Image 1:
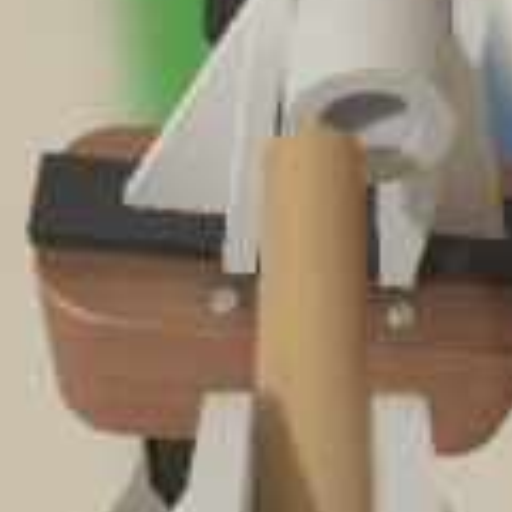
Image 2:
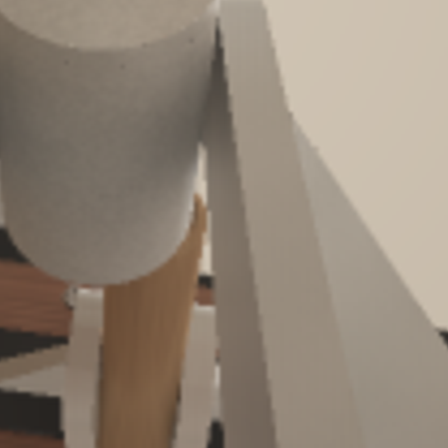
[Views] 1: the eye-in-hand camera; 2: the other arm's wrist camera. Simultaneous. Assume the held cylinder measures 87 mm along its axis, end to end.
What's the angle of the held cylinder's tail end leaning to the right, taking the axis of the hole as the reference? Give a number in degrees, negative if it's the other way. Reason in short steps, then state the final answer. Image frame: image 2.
Leading end at (158, 208)
50 mm back along its center line: (139, 380)
If it were straight, that would be at (143, 380)
The difference has a component of 3.2 px to the left
At about 6.08 px/mm, that's 3.2 / 6.08 = 0.5 mm
Its tail end leans asin(0.5 / 50) = 1° that way, so its leading end points to the right
Final answer: -1
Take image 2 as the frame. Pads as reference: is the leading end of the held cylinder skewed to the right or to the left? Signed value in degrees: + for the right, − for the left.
1
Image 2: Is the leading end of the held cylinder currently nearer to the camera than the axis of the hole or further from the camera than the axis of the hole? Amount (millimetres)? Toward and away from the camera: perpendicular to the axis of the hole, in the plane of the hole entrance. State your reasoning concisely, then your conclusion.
Image 2: leading end at (158, 208), hole at (97, 196)
Image 1: leading end at (313, 150), hole at (368, 131)
Let g be the gap along the axis, d the offset away from image 2's camera, and s the offset to the right in image 2
s ≈ 7.9 mm
In image 2 it looks 1.4 mm out along the axis: 0.55 g - 0.83 d + 0.05 s = 1.4
In image 1 it looks 2.2 mm out along the axis: 0.76 g - 0.65 d - 0.09 s = 2.2
Solving: g = 6.5 mm, d = 3.1 mm
Final answer: Further, 3.1 mm
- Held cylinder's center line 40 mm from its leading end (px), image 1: (312, 429)
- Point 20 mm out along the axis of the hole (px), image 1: (371, 251)
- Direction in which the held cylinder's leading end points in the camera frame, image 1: [0.01, -0.88, 0.48]
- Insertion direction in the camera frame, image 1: [0.02, -0.88, 0.48]
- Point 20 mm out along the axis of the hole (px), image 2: (95, 279)
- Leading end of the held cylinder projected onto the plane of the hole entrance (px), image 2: (160, 179)
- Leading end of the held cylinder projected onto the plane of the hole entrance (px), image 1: (313, 112)
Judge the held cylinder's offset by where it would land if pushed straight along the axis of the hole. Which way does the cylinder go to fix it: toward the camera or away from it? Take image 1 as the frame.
Away from the camera, 3.9 mm.
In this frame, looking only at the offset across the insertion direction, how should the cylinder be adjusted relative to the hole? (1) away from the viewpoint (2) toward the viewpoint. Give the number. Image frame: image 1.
1
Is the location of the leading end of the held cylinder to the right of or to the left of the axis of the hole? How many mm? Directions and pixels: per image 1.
Left, 7.5 mm
